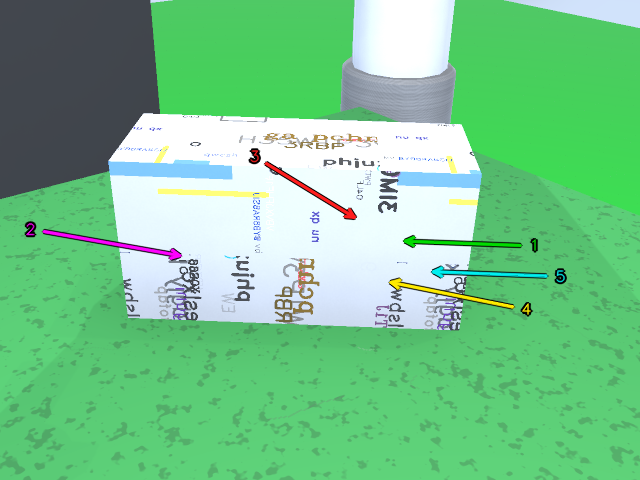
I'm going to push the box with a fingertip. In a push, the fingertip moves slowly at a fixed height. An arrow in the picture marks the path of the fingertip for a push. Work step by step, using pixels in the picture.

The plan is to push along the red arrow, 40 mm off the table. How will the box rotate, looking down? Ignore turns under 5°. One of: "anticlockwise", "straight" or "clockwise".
Center of mass: (297, 219)
Path: (266, 163) to (354, 217)
Looking along the push, its line passes 14 mm left of the center of mass.
Pushing on the left turns it clockwise.
Answer: clockwise
